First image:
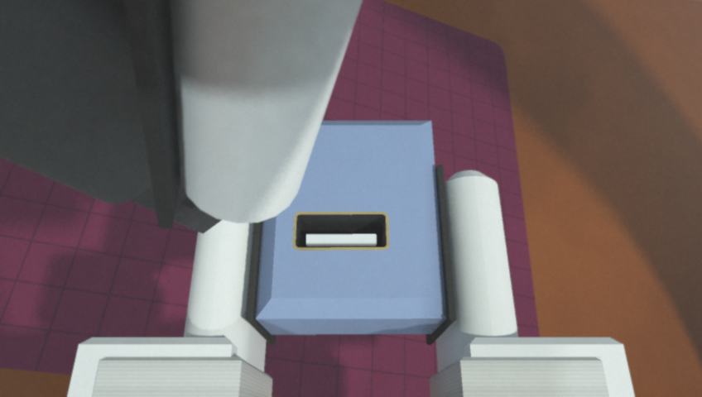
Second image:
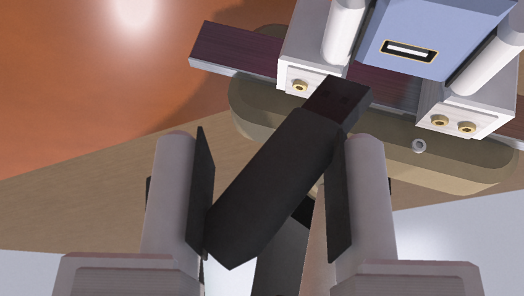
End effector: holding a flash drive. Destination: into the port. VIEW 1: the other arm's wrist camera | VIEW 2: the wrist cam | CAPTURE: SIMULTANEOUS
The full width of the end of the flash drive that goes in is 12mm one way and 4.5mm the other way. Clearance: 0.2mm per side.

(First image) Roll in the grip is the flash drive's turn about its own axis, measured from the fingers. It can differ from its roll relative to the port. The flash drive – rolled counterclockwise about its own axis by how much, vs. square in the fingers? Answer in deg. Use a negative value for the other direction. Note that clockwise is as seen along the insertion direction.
29
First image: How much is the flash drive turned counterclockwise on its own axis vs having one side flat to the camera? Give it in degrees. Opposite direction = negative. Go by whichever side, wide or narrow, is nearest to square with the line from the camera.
-26
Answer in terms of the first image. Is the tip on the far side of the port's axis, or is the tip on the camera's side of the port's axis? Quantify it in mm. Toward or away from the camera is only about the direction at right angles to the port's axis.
far side, 3.4 mm
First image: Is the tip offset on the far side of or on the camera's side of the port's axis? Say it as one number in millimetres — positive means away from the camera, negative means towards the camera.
3.4
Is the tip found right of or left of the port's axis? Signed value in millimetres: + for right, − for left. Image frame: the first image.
-10.8
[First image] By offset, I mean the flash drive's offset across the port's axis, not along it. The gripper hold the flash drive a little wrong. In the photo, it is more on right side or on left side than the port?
Left side
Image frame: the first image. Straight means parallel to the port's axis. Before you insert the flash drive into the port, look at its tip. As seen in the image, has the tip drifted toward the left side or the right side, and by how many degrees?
The right side, 22 degrees
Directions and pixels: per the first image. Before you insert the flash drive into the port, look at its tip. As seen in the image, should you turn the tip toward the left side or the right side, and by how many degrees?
The left side, 22 degrees
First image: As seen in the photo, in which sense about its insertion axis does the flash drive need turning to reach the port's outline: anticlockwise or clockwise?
clockwise
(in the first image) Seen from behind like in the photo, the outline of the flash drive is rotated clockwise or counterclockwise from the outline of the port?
counterclockwise
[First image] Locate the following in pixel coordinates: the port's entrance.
(341, 230)
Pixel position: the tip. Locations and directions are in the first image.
(238, 190)
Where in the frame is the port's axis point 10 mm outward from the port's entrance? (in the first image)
(339, 202)
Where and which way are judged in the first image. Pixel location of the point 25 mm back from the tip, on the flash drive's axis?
(32, 58)
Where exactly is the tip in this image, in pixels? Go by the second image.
(351, 86)
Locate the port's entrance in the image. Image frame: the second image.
(408, 51)
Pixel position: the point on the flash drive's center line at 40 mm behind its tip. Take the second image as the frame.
(242, 220)
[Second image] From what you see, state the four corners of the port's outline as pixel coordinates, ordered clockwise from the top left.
(385, 39), (438, 51), (429, 62), (380, 51)
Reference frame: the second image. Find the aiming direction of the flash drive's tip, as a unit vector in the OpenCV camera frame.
[0.63, -0.75, 0.23]
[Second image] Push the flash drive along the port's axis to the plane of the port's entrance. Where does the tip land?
(362, 40)
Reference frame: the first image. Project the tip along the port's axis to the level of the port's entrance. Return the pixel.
(258, 229)
